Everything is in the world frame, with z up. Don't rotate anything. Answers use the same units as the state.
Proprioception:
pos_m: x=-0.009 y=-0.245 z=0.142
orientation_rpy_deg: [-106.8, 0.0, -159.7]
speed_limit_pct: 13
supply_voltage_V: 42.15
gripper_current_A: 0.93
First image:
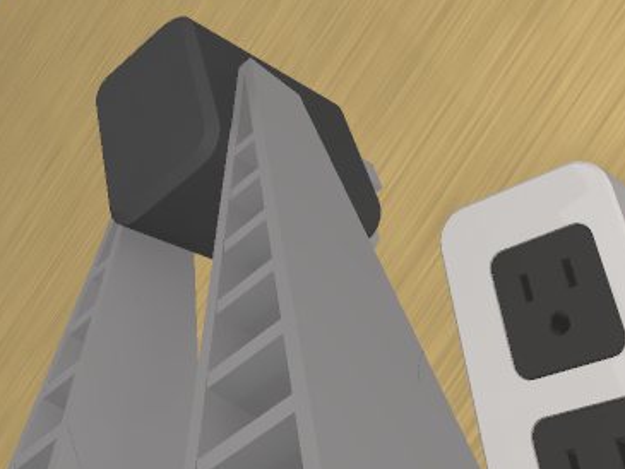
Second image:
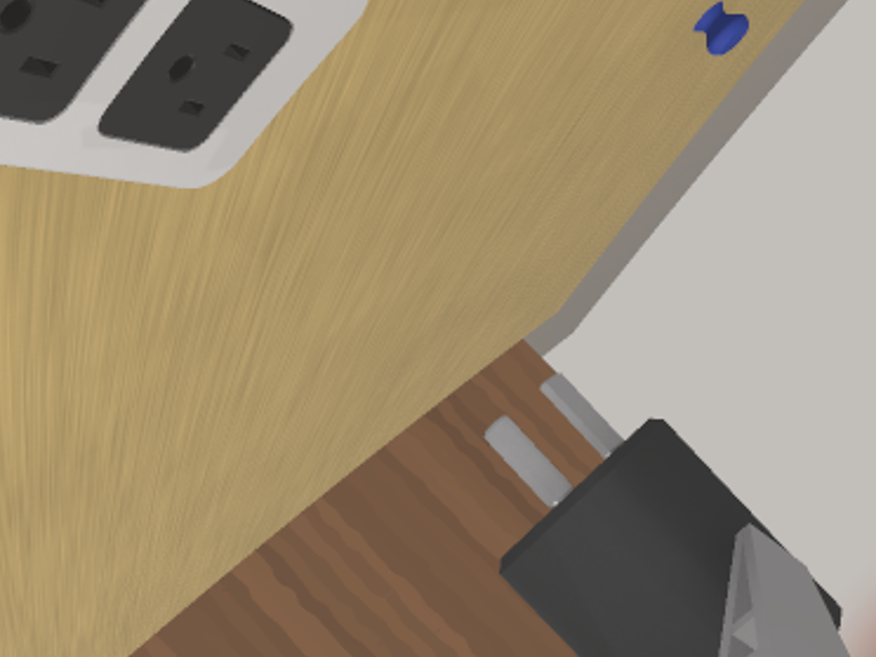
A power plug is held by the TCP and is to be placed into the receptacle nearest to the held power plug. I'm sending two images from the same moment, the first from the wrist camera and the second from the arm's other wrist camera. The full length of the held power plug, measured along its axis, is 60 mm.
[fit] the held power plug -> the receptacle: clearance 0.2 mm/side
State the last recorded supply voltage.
42.15 V
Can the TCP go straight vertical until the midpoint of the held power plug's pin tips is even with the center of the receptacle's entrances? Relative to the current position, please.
x=0.000 y=0.000 z=-0.080
